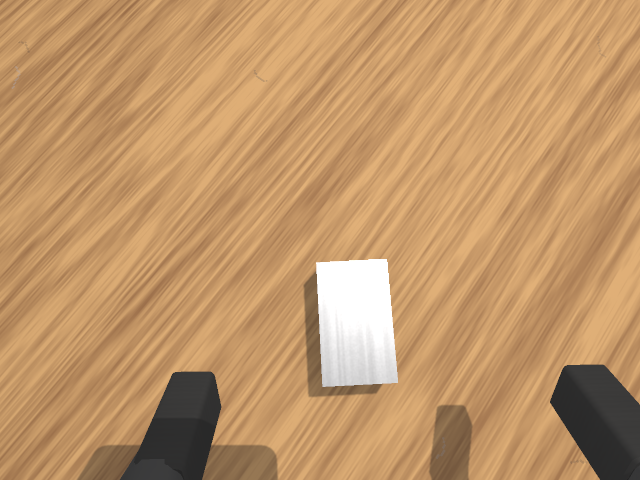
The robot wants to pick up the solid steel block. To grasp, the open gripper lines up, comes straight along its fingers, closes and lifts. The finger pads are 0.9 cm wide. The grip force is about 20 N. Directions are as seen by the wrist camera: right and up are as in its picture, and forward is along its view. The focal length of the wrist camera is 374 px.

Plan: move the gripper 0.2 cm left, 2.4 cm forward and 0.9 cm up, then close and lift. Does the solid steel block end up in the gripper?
No.
